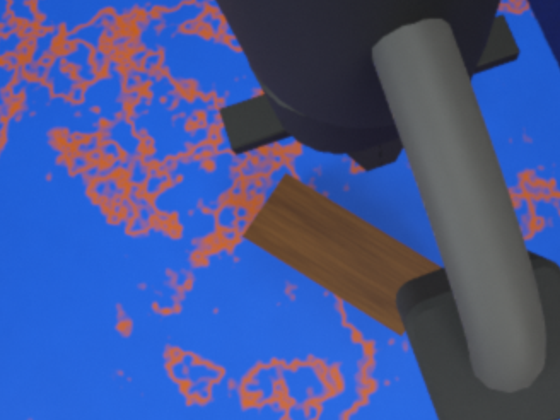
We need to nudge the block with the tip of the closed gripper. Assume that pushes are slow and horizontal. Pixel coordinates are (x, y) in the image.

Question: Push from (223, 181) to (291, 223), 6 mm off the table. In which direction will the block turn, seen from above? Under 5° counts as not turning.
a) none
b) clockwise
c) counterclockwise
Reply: a
